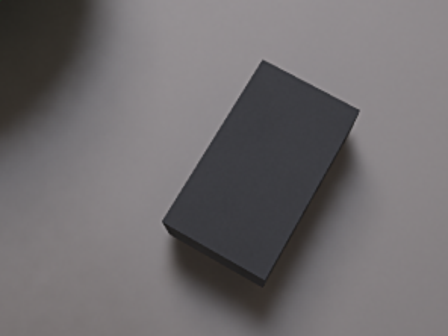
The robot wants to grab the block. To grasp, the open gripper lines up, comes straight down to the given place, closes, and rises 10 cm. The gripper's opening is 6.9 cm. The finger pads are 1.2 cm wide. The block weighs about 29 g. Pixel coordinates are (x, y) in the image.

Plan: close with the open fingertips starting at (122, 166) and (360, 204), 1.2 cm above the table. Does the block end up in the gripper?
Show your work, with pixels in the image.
Way in: clear.
The fingers overlap it by 0.6 cm from their tips.
Width at the pads: 3.7 cm
Once gripped, the pads press on it about 15° from head-on.
Weight: about 29 g
Center of mass: (262, 173), 0.6 cm horizontally from the middle of where it's gripped
The pads can hold that.
Answer: Yes.
